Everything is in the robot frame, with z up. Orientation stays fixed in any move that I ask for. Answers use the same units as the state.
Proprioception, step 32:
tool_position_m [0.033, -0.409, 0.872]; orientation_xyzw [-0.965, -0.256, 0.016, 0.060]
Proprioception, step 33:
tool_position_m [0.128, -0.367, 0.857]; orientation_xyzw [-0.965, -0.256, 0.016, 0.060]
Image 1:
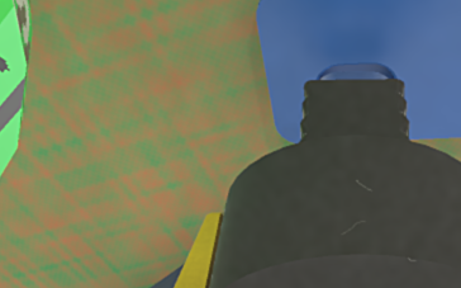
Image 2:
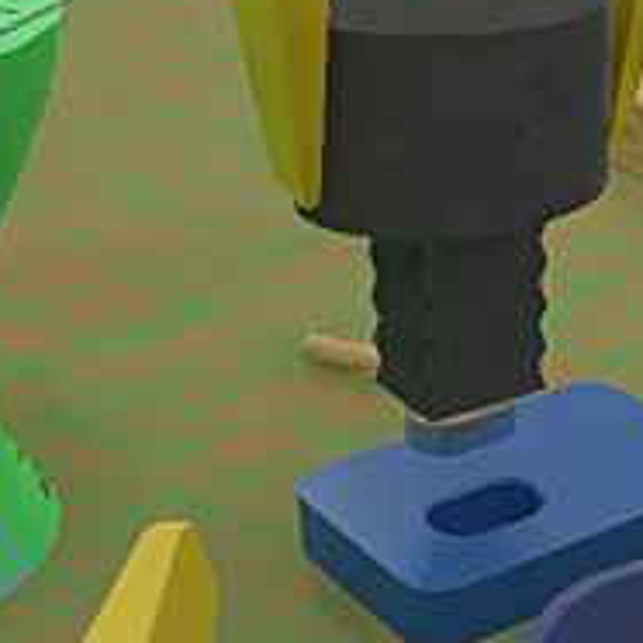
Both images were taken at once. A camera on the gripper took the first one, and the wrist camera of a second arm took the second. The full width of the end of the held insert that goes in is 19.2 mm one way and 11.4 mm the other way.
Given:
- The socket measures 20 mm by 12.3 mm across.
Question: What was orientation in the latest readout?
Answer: [-0.965, -0.256, 0.016, 0.060]

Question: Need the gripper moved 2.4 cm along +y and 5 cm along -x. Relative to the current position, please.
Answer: [-0.050, 0.024, 0.000]

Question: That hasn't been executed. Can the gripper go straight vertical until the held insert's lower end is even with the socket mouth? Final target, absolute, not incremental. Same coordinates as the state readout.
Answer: [0.128, -0.367, 0.846]
